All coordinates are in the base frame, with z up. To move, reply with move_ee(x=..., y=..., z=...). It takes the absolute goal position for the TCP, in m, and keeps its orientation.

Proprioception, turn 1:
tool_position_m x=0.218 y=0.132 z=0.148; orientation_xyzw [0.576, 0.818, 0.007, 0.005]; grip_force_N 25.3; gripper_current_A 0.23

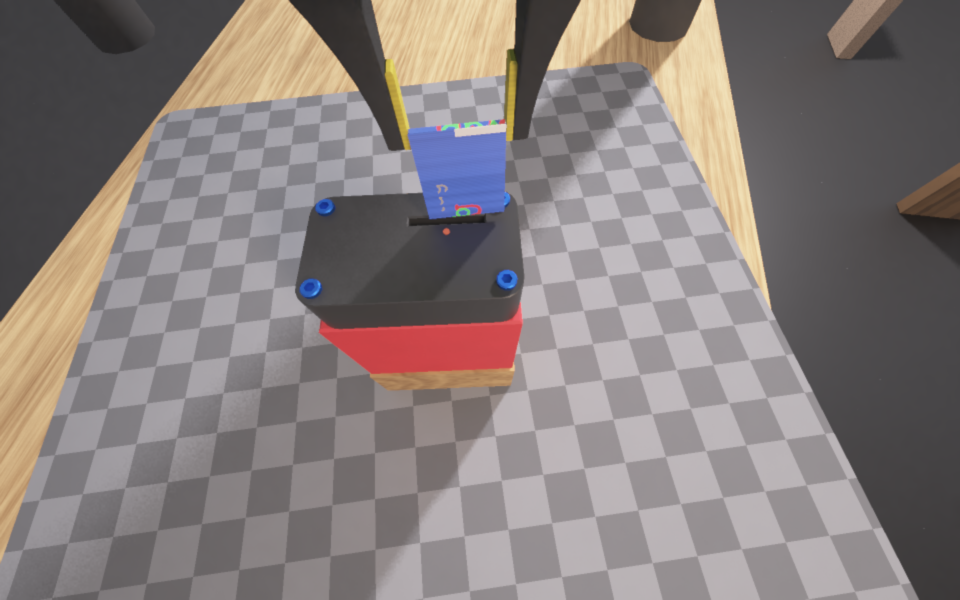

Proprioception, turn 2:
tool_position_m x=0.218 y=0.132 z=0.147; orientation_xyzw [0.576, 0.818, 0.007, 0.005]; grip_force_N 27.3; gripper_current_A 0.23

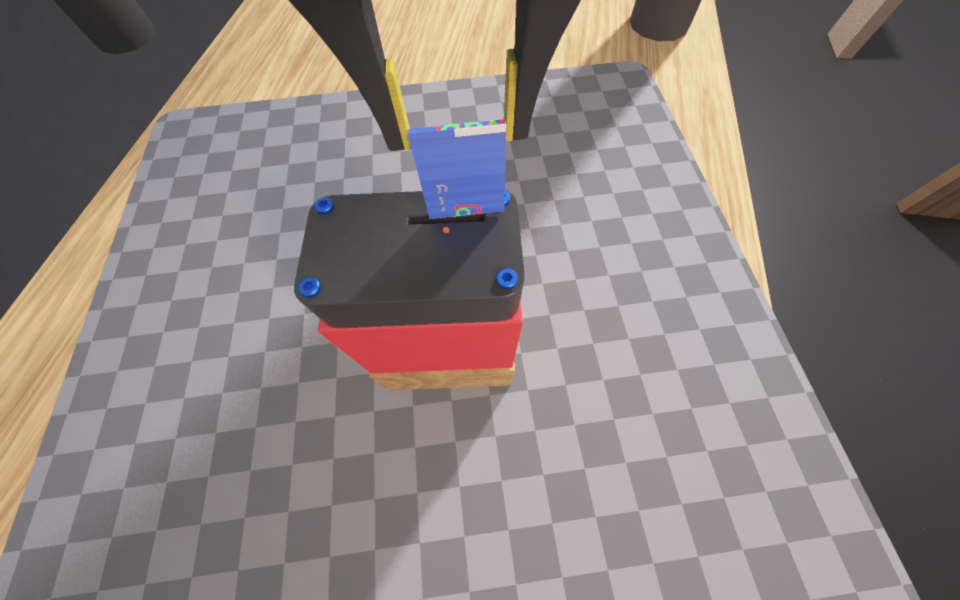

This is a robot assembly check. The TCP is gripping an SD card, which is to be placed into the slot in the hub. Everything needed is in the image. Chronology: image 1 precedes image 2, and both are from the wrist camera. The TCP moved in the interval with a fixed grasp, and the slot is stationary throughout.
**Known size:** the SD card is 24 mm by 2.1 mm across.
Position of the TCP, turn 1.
x=0.218 y=0.132 z=0.148
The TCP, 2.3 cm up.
move_ee(x=0.218, y=0.132, z=0.170)
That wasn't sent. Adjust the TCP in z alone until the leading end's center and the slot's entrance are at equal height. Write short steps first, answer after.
Now at x=0.218 y=0.132 z=0.147
Move by x=0.000 y=0.000 z=-0.001
x: 0.218 + 0.000 = 0.218
y: 0.132 + 0.000 = 0.132
z: 0.147 - 0.001 = 0.146
Answer: move_ee(x=0.218, y=0.132, z=0.146)
